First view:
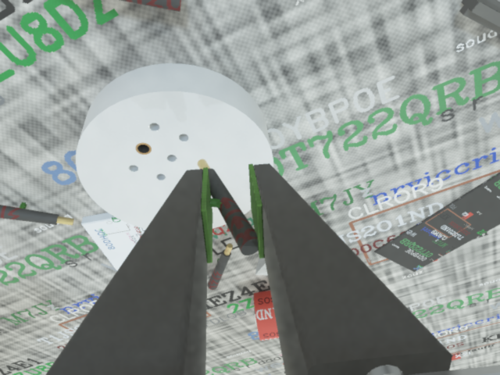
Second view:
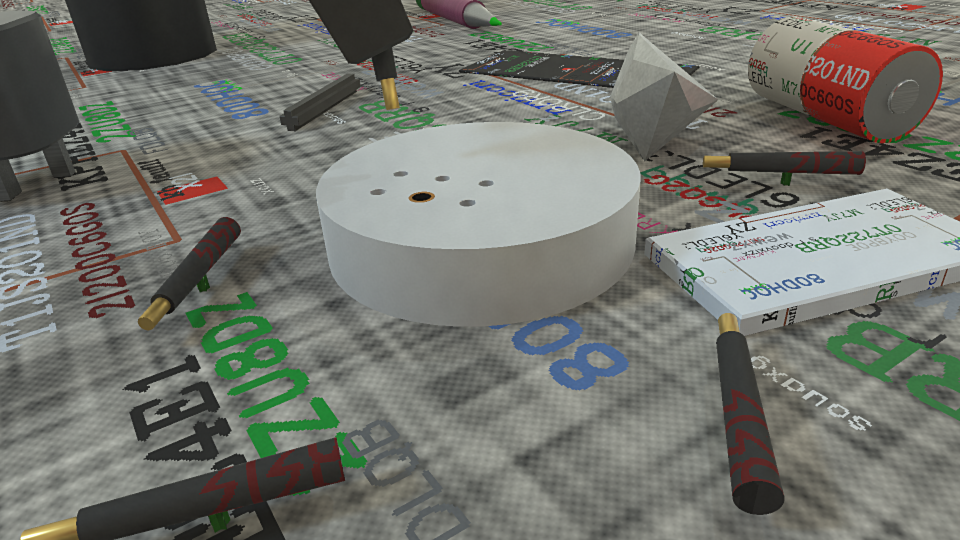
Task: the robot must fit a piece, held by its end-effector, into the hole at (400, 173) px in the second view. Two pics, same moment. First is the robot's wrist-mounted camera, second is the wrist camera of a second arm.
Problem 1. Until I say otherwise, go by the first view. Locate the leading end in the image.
[201, 162]

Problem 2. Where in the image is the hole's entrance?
[183, 137]

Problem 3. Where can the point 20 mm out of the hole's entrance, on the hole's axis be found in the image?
[182, 172]

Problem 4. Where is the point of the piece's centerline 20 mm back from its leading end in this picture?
[220, 195]

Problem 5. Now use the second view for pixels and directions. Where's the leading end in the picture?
[393, 109]

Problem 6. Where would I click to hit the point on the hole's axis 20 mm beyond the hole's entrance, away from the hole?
[391, 99]

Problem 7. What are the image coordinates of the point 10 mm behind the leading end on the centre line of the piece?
[385, 70]

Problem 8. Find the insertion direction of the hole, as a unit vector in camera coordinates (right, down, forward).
[0.05, 0.86, 0.51]

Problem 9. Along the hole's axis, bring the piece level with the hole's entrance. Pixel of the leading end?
[399, 164]

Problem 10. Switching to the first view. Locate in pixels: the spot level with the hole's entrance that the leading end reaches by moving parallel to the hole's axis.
[201, 136]

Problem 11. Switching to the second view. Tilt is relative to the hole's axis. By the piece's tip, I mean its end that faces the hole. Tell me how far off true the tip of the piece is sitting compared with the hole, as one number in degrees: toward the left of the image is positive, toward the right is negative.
-5°

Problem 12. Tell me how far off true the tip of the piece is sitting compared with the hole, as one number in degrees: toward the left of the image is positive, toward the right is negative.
-5°

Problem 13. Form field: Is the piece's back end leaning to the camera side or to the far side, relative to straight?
The back end leans 19° to the far side.

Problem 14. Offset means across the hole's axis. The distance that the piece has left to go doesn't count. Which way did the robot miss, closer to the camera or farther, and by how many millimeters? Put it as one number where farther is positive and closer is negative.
+7.1 mm

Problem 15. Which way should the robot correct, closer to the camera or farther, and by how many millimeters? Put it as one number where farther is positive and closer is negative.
-7.1 mm
